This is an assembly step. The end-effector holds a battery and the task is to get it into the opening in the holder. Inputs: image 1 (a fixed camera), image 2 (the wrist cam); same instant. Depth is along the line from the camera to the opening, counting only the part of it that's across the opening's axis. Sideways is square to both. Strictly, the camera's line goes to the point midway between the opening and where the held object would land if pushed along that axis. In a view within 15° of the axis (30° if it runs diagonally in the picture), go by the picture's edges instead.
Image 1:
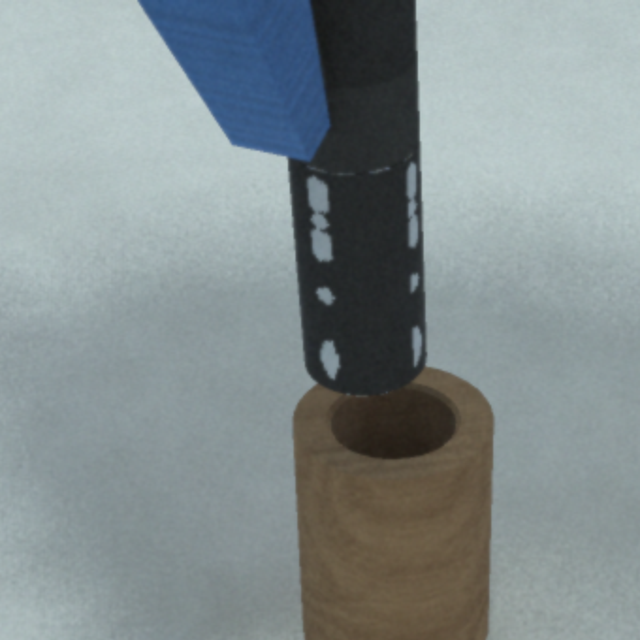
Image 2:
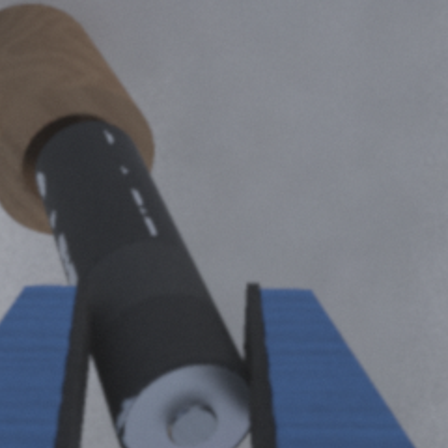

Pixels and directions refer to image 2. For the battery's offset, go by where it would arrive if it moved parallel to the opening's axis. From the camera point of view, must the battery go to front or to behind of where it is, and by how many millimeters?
To behind, 3 mm
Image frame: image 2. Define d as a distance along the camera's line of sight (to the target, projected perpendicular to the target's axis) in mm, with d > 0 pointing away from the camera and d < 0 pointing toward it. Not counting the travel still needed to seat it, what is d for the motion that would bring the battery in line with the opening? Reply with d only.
3
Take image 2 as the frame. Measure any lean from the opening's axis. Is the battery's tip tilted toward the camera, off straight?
No.
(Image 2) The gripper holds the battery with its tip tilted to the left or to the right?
The tip is tilted to the right.
